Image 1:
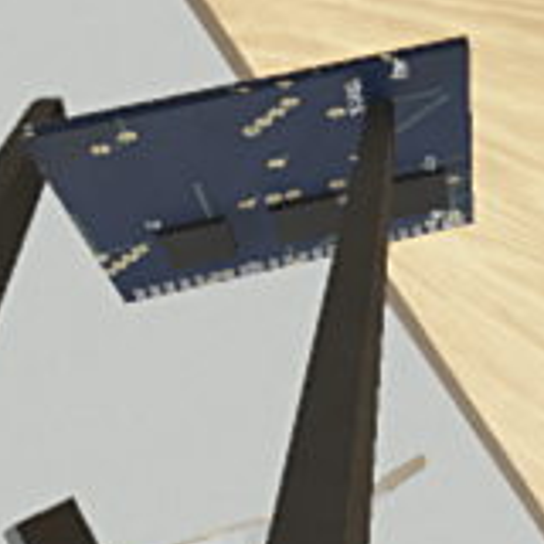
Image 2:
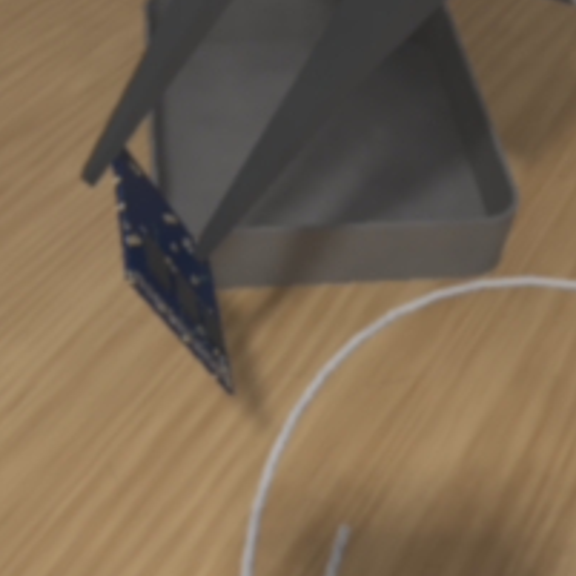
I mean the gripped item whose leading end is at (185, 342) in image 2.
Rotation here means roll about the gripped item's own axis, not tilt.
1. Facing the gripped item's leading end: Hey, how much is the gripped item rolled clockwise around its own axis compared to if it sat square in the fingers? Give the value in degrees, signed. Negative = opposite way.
15
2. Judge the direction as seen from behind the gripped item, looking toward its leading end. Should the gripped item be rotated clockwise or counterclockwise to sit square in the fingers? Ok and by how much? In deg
Clockwise, 15°
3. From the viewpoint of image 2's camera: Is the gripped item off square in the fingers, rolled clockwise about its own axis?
Yes
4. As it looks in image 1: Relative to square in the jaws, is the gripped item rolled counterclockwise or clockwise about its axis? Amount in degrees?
Counterclockwise, 15°
